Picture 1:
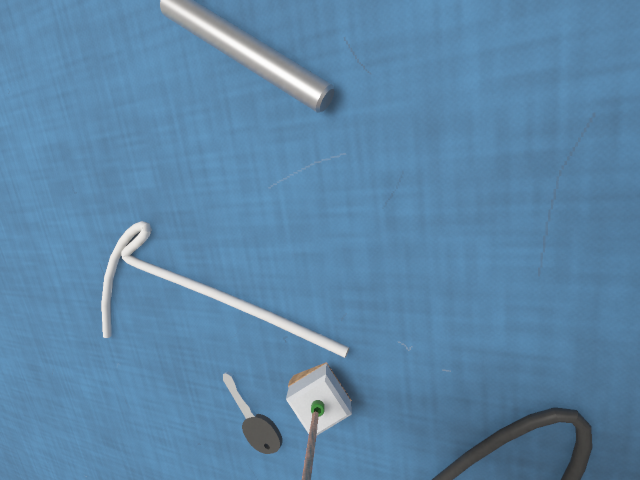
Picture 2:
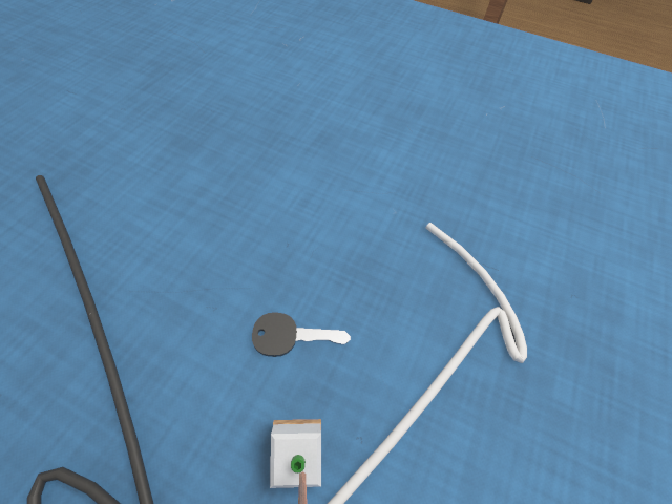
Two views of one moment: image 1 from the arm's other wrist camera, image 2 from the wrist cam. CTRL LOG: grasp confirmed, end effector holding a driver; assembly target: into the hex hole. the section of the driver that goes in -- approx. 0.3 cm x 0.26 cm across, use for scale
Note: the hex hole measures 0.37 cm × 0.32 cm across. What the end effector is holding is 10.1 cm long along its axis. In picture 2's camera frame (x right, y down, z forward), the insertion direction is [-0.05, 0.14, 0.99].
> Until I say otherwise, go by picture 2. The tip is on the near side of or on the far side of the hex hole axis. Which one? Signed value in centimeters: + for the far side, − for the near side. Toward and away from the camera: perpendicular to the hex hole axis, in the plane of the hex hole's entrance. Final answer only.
0.06
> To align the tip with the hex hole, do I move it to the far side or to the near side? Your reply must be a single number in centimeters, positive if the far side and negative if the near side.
-0.06
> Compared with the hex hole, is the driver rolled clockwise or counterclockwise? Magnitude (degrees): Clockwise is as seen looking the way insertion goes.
Can't tell exactly from this view: somewhere between 26.0 degrees clockwise and 9.0 degrees counterclockwise. A closer look or another angle would help.
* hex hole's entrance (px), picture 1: [317, 410]
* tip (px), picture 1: [315, 414]
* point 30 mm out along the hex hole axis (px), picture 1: [314, 453]
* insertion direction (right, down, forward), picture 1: [0.04, -0.05, 1.00]
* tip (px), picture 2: [302, 475]
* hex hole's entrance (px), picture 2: [297, 465]
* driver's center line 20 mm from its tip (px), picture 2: [302, 499]
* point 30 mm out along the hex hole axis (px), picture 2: [295, 502]
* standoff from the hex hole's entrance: 0.73 cm
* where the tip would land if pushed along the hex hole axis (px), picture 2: [302, 467]
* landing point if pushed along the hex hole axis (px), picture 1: [316, 405]
